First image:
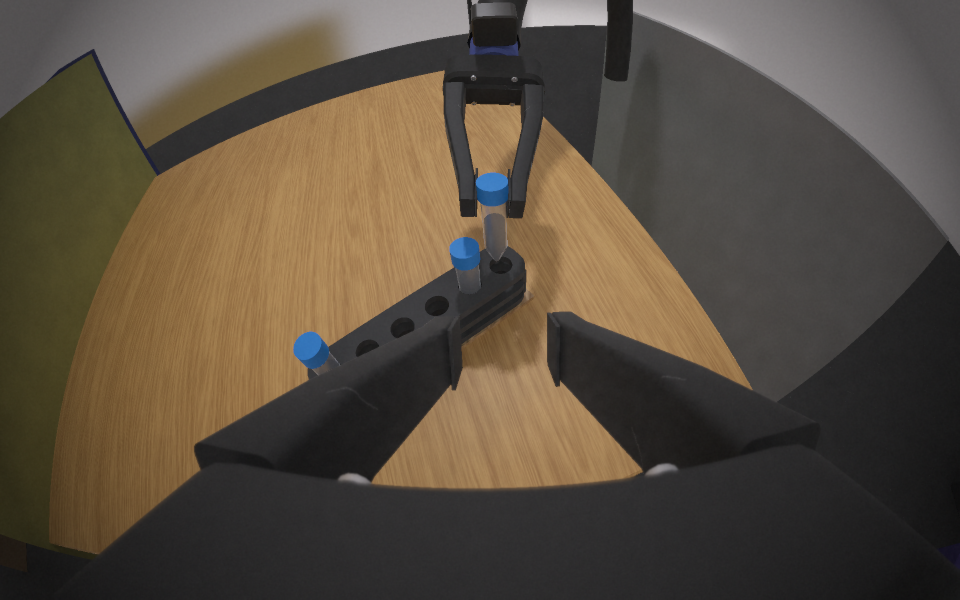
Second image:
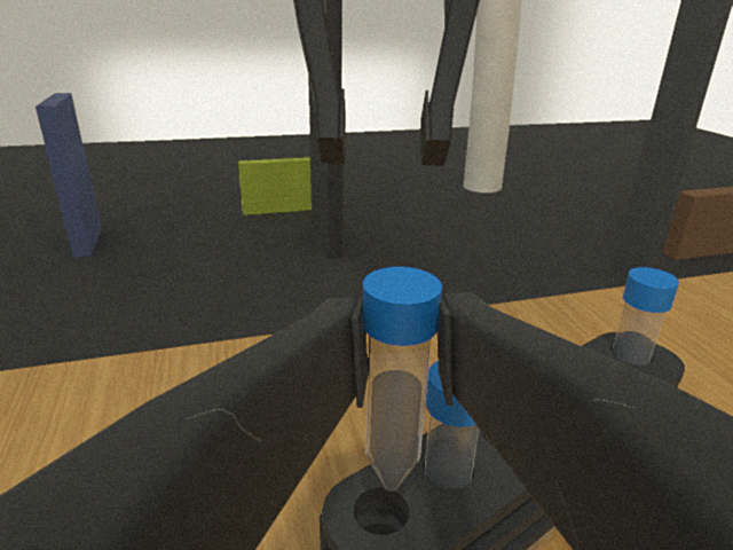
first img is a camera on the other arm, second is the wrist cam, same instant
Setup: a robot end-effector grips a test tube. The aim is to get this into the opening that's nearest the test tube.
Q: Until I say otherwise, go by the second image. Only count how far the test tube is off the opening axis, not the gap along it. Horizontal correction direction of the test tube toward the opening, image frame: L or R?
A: L
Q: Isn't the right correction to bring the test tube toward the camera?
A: Yes
